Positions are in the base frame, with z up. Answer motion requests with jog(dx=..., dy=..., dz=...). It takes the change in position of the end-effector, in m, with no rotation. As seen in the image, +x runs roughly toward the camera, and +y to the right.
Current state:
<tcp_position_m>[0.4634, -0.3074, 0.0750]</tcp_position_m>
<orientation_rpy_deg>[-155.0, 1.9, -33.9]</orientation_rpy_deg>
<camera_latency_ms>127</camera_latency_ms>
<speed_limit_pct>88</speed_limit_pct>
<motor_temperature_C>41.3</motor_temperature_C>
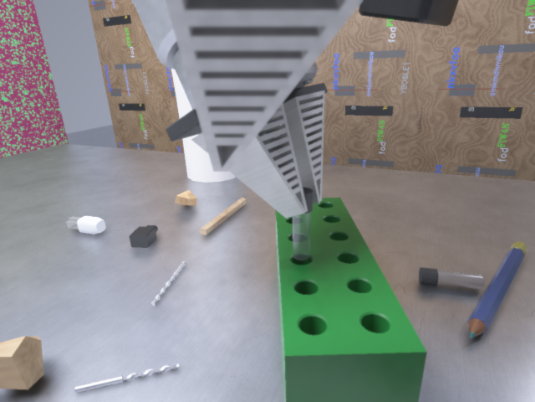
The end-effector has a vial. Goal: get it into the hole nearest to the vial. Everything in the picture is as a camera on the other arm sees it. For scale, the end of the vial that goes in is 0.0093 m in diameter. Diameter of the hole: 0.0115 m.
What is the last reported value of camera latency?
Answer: 127 ms

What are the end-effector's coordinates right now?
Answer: [0.4634, -0.3074, 0.0750]

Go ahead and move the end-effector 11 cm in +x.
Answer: jog(dx=0.1100, dy=0.0000, dz=0.0000)
